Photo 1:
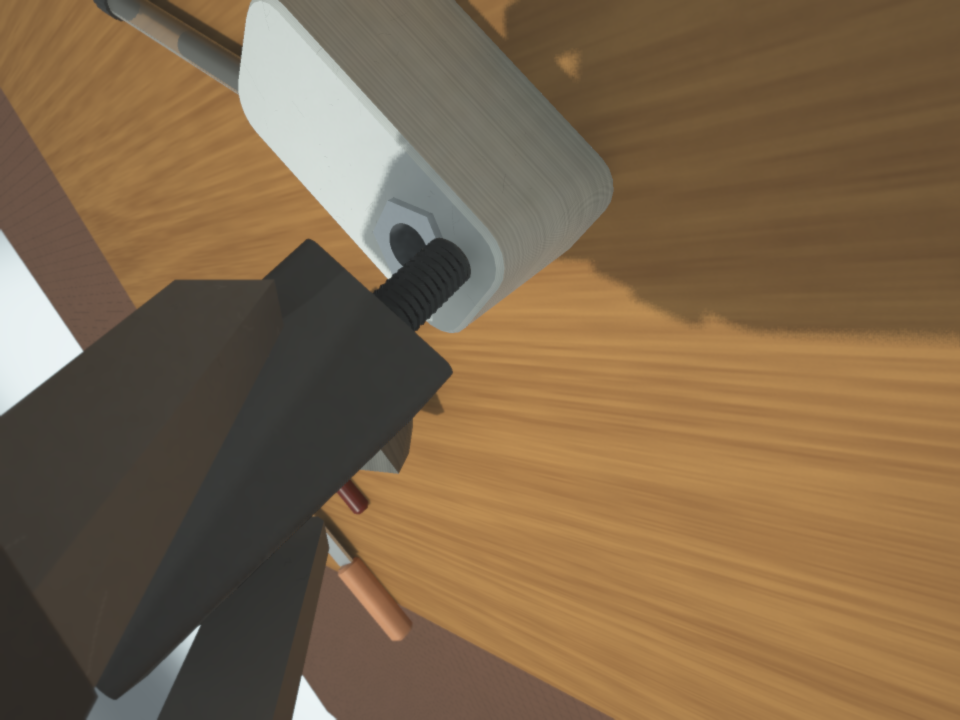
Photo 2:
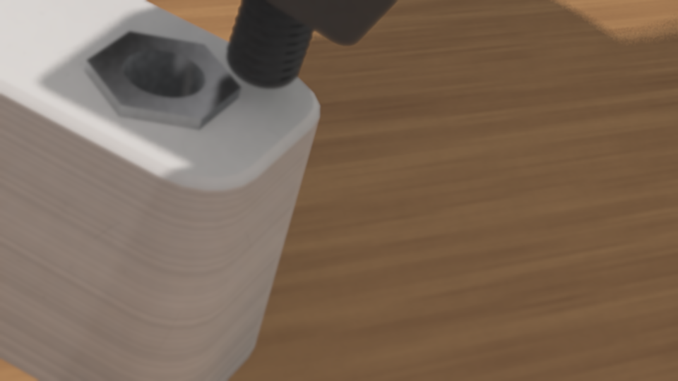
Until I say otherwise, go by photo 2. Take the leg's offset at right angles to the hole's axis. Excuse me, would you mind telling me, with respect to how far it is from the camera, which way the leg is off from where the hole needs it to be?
Too far from the camera
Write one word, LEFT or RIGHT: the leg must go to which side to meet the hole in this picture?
LEFT
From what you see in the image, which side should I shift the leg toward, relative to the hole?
The left
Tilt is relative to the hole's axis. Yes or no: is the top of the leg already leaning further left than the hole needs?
no
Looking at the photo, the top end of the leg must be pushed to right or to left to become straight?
left
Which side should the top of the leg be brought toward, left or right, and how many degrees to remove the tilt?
Left, 3°
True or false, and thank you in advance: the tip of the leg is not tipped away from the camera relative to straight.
False
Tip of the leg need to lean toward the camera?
Yes
